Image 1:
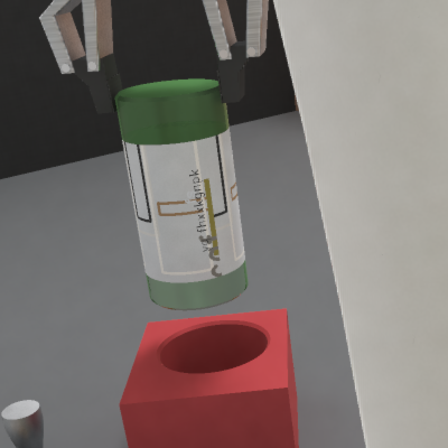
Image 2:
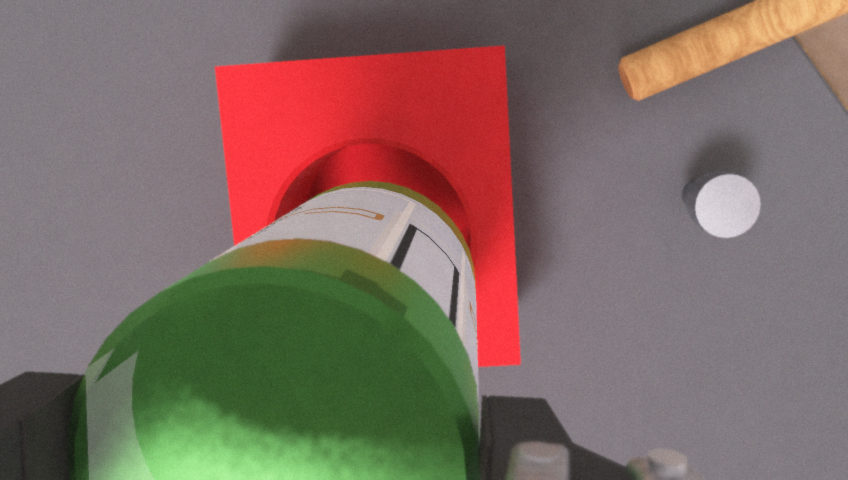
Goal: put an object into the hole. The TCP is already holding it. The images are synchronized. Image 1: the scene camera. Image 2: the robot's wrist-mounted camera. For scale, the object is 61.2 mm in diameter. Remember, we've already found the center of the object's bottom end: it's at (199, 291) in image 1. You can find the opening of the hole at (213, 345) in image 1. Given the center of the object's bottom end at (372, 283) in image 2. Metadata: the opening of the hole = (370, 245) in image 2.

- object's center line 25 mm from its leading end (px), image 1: (194, 253)
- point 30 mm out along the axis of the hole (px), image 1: (206, 302)
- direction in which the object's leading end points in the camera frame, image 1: [0.07, 0.92, 0.39]
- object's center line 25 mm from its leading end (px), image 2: (361, 303)
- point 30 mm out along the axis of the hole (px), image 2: (359, 262)
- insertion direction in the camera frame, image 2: [0.04, -0.17, 0.98]
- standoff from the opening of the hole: 35.8 mm
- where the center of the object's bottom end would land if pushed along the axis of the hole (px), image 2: (383, 259)
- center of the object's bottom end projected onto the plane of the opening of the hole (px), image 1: (207, 342)

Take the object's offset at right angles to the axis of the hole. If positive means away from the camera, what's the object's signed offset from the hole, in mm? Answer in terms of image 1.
+5.8 mm

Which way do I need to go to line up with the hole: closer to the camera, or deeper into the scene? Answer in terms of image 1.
Closer to the camera.

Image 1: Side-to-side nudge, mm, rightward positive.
3.3 mm

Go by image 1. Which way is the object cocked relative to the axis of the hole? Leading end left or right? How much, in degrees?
0.7 degrees left

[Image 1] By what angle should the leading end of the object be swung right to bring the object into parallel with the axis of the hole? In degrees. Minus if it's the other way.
0.7

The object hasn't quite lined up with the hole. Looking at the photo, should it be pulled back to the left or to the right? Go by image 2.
It should be pulled back to the left.

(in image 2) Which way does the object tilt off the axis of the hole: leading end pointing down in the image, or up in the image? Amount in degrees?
0.1 degrees up
